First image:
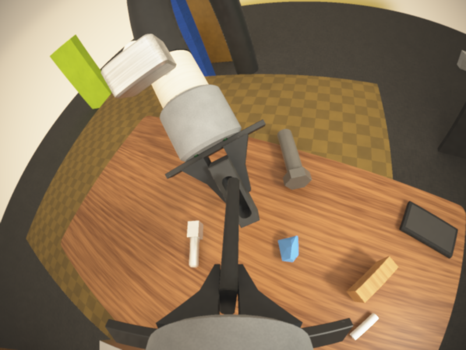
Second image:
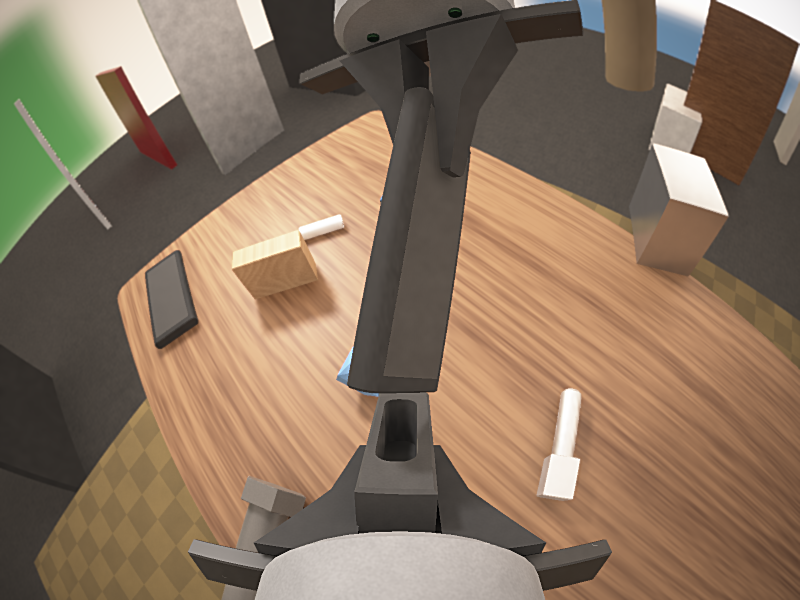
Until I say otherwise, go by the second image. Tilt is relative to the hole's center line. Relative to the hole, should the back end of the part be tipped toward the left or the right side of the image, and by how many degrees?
Toward the left side, 9 degrees

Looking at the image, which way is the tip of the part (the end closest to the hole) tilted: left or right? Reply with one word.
left

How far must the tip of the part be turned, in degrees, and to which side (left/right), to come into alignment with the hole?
9 degrees, right

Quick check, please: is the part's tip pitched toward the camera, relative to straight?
Yes

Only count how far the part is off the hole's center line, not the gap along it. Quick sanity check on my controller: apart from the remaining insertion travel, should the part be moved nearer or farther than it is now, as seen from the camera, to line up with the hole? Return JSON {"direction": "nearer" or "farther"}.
{"direction": "farther"}

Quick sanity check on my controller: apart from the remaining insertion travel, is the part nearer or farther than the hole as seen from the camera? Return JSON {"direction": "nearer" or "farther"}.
{"direction": "nearer"}
